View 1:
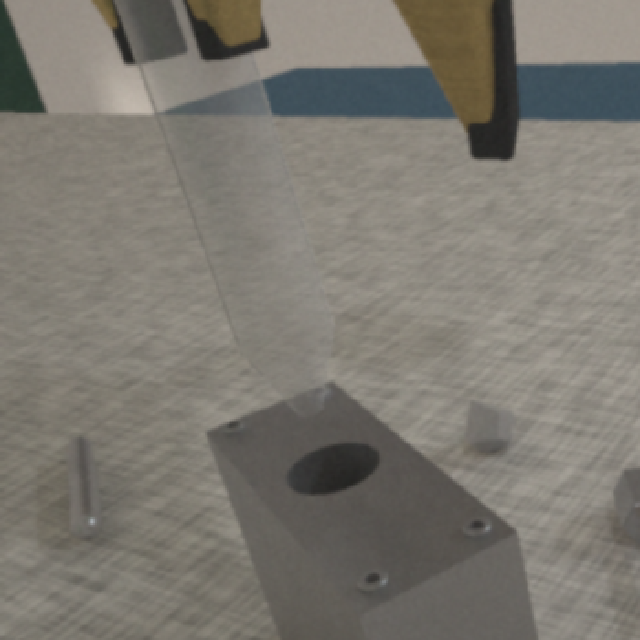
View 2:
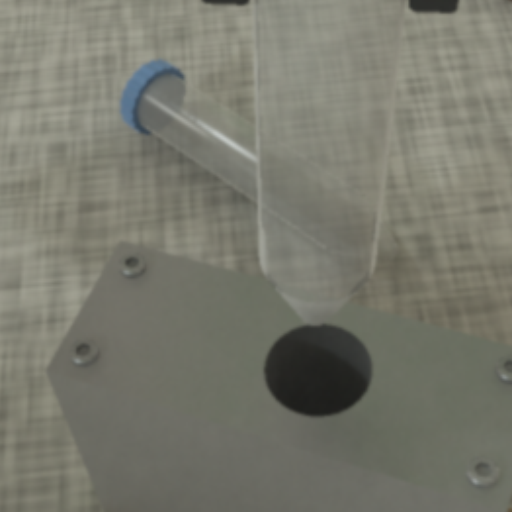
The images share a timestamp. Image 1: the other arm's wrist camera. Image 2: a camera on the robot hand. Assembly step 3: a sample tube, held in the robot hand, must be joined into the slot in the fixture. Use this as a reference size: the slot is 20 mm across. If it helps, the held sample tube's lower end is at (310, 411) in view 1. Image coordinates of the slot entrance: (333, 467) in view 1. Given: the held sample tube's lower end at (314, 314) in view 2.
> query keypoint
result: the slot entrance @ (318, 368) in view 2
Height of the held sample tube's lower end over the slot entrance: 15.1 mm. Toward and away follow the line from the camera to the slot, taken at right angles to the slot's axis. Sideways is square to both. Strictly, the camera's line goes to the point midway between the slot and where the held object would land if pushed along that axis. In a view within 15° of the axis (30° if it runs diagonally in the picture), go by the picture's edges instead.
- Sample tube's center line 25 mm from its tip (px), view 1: (274, 299)
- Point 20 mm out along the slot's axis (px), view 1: (309, 386)
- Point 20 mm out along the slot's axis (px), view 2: (316, 305)
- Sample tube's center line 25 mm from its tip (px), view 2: (319, 222)
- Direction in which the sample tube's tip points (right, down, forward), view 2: [0.00, 0.60, 0.80]
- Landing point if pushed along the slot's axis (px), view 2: (316, 361)
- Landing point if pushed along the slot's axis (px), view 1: (328, 471)

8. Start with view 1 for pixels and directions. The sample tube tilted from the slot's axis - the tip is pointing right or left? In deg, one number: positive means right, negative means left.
1

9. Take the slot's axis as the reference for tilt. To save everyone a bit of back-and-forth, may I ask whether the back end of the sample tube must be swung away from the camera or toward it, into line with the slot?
Toward

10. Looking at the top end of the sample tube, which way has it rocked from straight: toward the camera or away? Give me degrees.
Away from the camera, 2°

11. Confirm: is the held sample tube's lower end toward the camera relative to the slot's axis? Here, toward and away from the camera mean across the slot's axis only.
Yes

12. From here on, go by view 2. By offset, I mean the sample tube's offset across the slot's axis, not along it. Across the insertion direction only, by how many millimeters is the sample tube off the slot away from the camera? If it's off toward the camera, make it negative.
+2 mm
